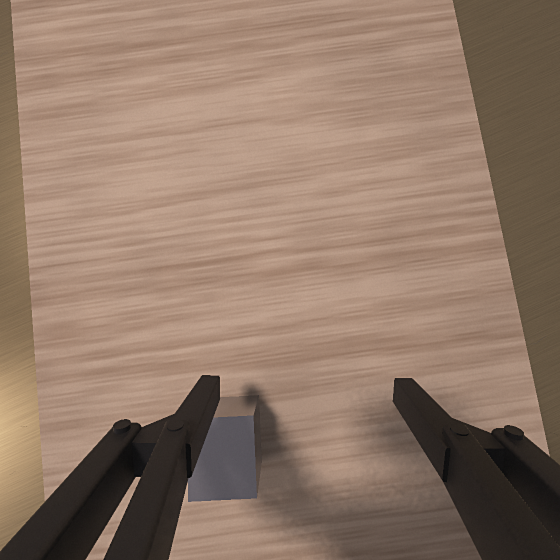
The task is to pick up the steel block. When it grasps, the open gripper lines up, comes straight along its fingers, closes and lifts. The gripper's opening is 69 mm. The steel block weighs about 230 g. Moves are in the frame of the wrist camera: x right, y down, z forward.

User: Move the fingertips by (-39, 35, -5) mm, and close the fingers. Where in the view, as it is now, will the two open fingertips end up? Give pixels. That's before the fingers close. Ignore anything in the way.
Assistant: (114, 484) and (295, 488)

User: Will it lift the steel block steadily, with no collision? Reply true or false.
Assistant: false

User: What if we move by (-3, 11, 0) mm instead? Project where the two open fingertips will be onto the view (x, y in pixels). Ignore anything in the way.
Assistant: (212, 414) and (385, 417)

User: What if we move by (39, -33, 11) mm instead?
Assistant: (315, 302) and (474, 304)
